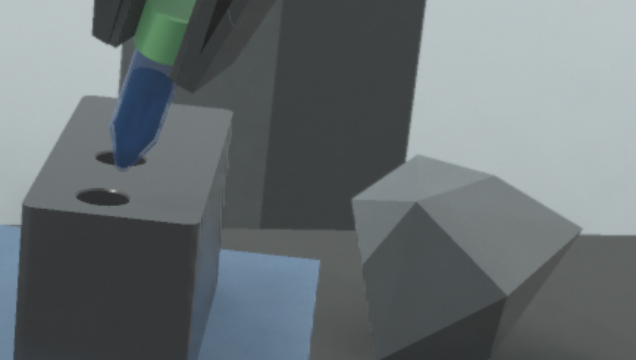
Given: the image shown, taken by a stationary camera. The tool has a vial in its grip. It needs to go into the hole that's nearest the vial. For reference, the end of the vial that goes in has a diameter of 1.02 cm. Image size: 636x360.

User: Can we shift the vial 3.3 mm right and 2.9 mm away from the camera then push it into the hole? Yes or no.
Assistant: No. That move goes the wrong way. Tilt the vial's back end 12° left and 17° away from the camera, pivoting on its tip. Shift the vial 3.3 mm left and 2.9 mm away from the camera. Then slide it straight in.
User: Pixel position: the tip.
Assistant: [121, 168]
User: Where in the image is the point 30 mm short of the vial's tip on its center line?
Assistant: [163, 47]
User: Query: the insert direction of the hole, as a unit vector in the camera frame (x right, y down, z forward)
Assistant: [-0.07, 0.93, 0.37]
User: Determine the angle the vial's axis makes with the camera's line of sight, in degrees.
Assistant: 56°
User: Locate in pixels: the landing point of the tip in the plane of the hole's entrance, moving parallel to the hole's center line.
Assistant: [118, 202]
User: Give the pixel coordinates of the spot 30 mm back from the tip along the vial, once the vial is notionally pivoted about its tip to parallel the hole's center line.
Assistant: [132, 24]
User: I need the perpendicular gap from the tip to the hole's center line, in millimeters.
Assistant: 4.4 mm
